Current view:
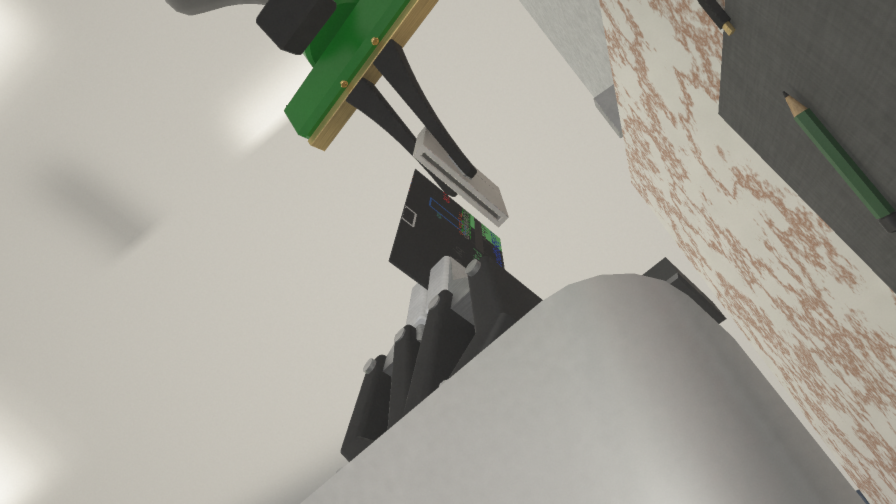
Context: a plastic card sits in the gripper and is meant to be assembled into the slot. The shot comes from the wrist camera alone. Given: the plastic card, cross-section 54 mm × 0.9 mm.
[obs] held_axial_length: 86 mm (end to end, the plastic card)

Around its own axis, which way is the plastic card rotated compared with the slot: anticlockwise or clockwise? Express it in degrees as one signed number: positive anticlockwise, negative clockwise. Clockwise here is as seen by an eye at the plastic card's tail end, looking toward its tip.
0

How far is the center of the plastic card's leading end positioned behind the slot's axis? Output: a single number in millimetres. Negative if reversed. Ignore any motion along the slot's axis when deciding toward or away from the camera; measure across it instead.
-0.8

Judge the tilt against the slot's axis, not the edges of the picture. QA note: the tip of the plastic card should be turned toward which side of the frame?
Left

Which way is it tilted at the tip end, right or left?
right

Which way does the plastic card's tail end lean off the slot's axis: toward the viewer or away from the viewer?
Away

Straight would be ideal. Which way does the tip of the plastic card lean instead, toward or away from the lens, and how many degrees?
Toward the lens, 2°

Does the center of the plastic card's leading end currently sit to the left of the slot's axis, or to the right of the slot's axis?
Left

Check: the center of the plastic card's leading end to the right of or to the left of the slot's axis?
Left
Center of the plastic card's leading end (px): [458, 205]
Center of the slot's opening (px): [462, 187]
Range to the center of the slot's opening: 25.2 cm
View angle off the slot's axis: 18 degrees
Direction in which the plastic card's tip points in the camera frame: [0.03, -0.48, 0.88]
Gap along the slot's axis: 28.6 mm
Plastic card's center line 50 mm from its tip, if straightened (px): [462, 250]
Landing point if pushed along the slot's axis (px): [457, 186]
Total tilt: 3 degrees
